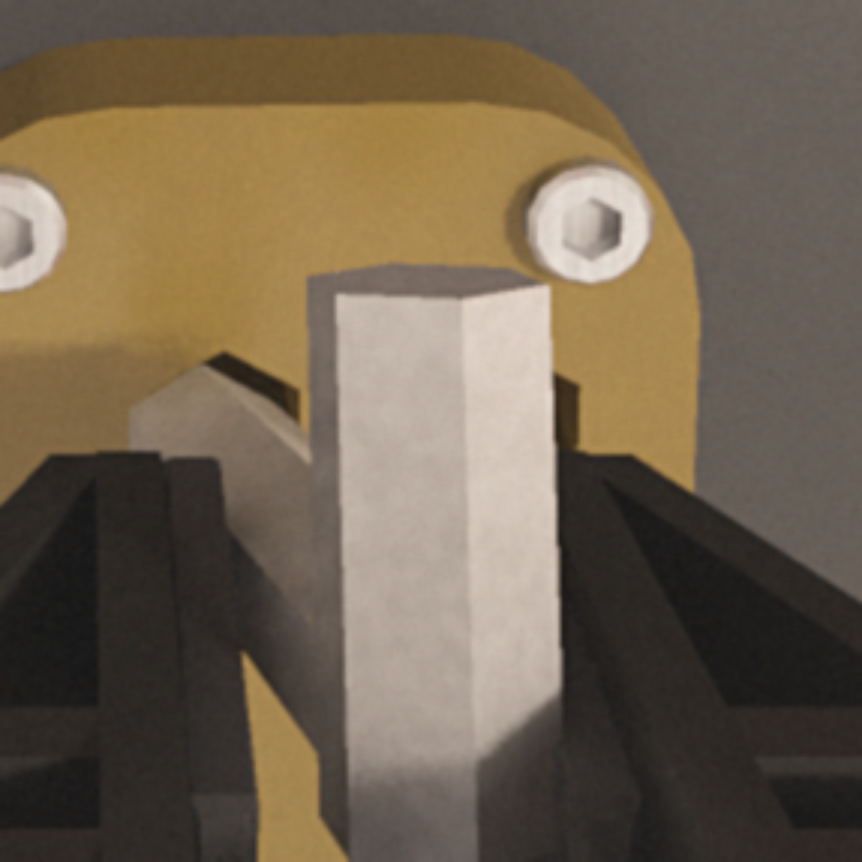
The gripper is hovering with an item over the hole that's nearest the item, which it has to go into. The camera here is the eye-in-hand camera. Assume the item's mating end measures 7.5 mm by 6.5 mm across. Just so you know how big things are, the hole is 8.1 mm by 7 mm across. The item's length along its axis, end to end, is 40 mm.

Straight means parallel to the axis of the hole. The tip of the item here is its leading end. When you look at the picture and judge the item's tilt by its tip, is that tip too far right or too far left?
The tip is too far left.

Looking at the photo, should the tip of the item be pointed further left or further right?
It should be pointed further right.

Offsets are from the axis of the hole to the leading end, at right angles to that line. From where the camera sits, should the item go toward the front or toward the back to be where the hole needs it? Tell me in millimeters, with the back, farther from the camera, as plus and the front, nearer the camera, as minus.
+2.7 mm

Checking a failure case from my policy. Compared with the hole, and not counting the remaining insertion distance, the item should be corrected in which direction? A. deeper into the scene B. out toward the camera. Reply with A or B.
A

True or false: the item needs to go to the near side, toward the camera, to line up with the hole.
False

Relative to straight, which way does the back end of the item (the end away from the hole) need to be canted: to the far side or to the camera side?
Far side

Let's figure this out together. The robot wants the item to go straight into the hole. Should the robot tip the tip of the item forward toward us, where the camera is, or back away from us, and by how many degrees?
Forward toward us, 14.1 degrees.

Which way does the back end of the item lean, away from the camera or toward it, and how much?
Toward the camera, 14.1 degrees.

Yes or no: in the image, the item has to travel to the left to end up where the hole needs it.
No
